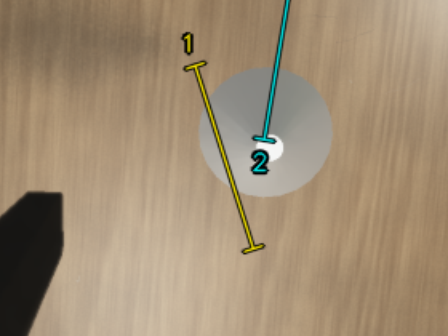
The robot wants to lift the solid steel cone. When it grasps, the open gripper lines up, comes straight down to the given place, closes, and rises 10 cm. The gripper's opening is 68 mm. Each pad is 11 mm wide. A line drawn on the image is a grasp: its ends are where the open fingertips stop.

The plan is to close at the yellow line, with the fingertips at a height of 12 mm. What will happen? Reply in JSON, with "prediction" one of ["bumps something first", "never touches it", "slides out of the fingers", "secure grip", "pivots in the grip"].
{"prediction": "never touches it"}
